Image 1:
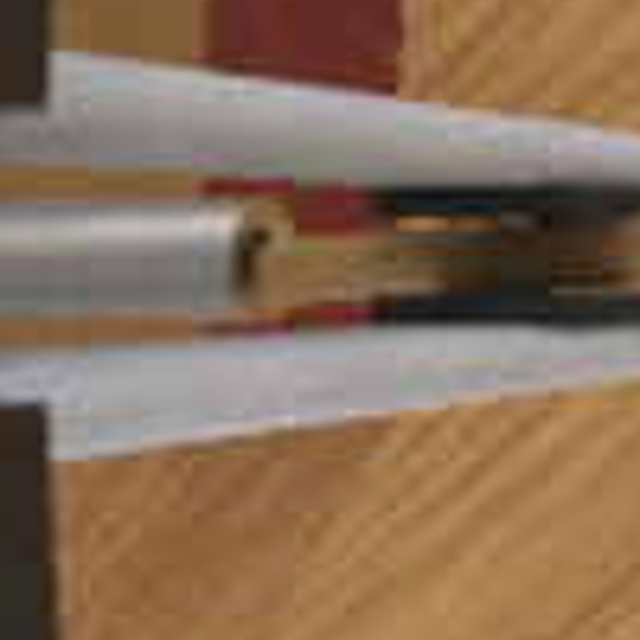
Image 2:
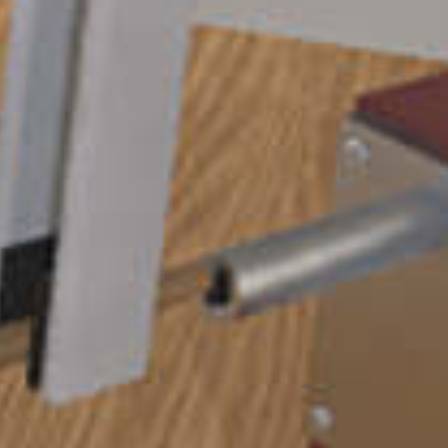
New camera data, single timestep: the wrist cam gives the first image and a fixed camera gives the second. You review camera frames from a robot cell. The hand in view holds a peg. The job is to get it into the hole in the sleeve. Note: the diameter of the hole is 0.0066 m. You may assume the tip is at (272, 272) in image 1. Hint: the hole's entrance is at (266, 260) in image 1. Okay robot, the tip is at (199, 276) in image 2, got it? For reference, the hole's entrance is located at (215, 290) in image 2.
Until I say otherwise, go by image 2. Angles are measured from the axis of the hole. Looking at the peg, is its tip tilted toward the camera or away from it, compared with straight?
away
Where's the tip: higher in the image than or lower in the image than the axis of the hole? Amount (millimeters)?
higher, 2.9 mm
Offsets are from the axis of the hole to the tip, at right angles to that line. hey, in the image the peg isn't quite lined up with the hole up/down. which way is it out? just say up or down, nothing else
up
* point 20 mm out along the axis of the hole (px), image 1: (439, 261)
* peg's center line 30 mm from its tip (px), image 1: (546, 255)
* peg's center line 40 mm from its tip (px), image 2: (13, 343)
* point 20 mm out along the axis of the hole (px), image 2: (122, 321)
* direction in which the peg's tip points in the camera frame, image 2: [0.65, -0.12, 0.75]
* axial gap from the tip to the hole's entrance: 2.8 mm
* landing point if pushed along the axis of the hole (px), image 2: (212, 272)
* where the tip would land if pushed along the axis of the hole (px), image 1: (249, 272)
